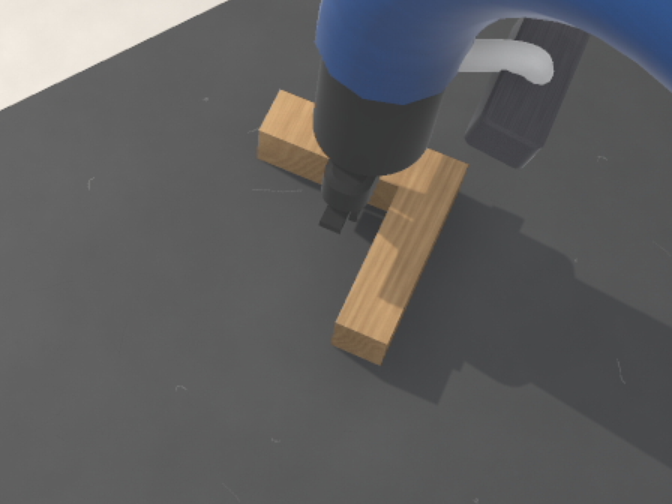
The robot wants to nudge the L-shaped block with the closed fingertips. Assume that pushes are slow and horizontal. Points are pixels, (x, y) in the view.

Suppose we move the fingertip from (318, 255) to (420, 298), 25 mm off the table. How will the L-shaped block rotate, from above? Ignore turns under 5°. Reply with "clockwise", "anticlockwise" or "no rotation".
anticlockwise
